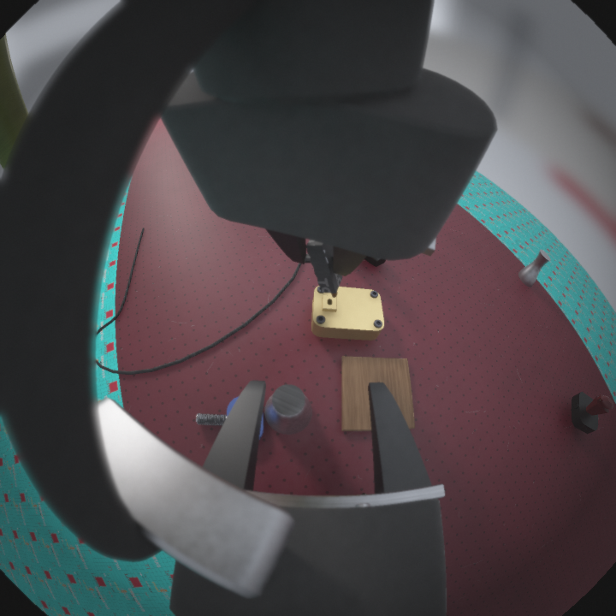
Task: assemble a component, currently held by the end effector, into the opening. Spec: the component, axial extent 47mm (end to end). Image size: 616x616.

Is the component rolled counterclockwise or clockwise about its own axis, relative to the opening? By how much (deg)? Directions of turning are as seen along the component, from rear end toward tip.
Can't tell exactly from this view: probably between 24° clockwise and 16° counterclockwise. A closer look or another angle would help.
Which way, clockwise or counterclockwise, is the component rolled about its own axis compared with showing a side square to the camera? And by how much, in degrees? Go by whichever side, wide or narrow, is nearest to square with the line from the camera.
Can't tell exactly from this view: somewhere between 46° clockwise and 6° clockwise. A closer look or another angle would help.
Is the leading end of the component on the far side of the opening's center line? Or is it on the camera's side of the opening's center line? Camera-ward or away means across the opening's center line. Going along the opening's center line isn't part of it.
Camera's side
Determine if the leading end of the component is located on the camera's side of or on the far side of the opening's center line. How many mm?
Camera's side, 1.8 mm
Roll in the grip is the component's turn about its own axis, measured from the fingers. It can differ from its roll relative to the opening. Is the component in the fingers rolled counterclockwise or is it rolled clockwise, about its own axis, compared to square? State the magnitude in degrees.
Can't tell exactly from this view: probably between 21° clockwise and 19° counterclockwise. I'd look again from closer, or from another side.
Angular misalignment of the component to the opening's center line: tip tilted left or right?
Right
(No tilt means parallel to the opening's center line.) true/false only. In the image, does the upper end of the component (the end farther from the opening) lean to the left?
true
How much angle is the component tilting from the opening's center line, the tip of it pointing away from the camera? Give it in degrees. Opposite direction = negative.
-4
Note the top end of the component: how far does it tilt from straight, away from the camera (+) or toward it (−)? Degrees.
4°
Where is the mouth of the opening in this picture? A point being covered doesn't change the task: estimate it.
(329, 301)
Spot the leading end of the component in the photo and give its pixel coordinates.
(334, 294)
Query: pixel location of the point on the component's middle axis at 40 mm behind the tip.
(321, 248)
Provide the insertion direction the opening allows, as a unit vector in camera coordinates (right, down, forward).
[-0.06, 0.59, 0.81]
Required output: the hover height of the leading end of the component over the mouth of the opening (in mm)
11.6 mm
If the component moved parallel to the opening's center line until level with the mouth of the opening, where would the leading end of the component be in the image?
(332, 304)
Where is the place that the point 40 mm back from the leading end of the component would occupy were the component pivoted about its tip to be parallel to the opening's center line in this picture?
(345, 253)
